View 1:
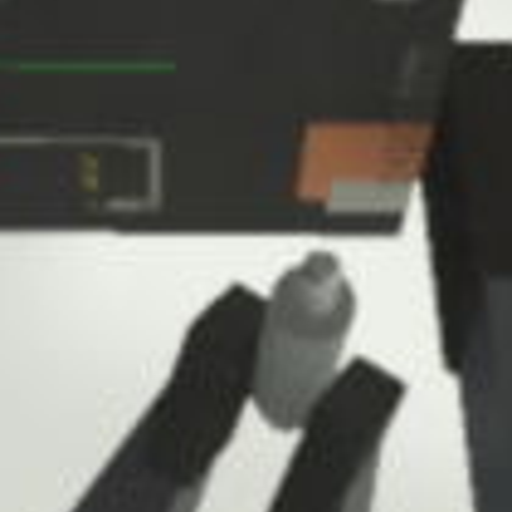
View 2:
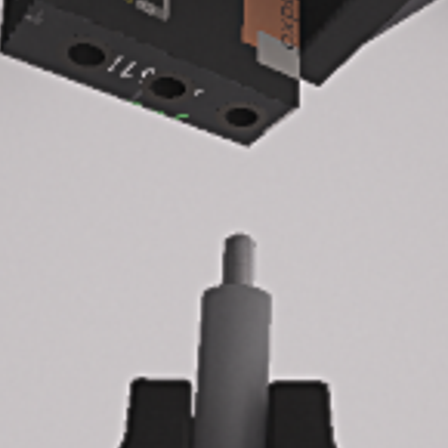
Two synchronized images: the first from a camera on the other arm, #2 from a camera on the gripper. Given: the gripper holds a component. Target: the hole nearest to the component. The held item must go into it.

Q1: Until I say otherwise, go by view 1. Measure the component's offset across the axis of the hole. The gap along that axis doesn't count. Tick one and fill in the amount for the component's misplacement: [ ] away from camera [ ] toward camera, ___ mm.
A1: Away from camera, 1.1 mm
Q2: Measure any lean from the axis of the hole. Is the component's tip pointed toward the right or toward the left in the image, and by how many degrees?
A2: Toward the right, 2°
